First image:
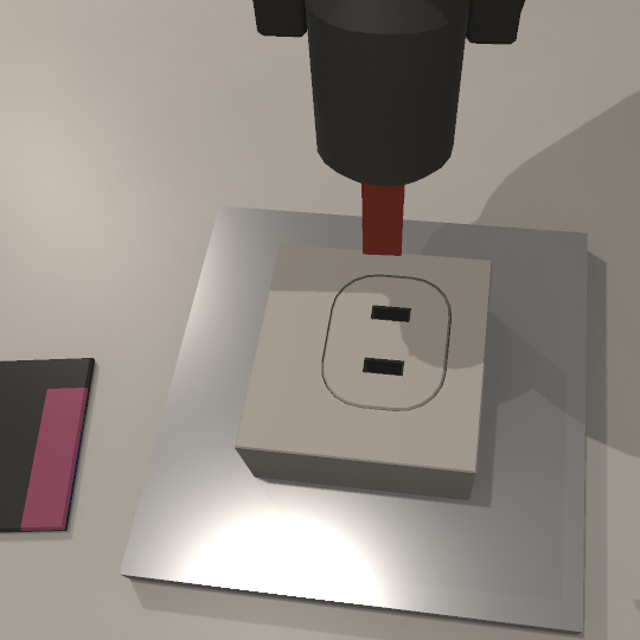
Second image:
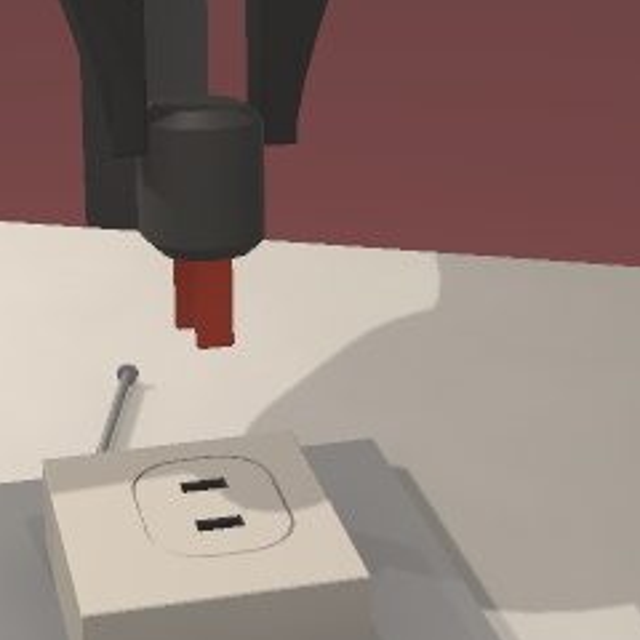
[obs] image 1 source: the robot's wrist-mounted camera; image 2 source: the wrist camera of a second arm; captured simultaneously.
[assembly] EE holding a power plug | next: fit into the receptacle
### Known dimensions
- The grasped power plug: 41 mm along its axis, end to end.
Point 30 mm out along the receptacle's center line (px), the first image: (381, 249)
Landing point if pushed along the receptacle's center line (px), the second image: (205, 490)

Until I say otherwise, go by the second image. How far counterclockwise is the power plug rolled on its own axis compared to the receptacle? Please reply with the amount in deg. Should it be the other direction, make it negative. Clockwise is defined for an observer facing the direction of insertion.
+4.3
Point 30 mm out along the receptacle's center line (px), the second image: (210, 349)

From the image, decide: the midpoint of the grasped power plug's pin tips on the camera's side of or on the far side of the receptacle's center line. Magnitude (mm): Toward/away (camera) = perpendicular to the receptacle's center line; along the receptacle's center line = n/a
4.3 mm to the far side

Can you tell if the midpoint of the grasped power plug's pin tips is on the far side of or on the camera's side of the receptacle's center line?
Far side
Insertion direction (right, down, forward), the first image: [0.04, 0.38, 0.92]
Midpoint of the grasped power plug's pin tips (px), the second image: (204, 337)
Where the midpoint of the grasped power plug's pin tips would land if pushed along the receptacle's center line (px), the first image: (389, 321)
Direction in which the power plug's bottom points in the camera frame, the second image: [0.02, 0.98, 0.17]
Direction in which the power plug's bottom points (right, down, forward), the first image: [-0.01, 0.54, 0.84]

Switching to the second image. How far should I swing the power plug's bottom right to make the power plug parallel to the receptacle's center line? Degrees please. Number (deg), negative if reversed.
-0.7
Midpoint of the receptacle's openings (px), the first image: (387, 339)
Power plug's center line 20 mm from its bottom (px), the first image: (386, 118)

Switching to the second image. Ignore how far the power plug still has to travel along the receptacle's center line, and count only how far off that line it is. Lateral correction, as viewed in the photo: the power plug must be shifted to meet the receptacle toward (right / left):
Right

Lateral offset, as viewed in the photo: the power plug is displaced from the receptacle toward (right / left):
Left
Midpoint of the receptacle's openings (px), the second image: (211, 503)

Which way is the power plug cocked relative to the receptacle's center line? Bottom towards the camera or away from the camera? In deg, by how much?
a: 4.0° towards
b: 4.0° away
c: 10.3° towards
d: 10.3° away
c

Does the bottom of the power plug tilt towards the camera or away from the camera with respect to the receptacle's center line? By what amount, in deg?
10.3° towards
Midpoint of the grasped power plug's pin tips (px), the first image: (384, 227)
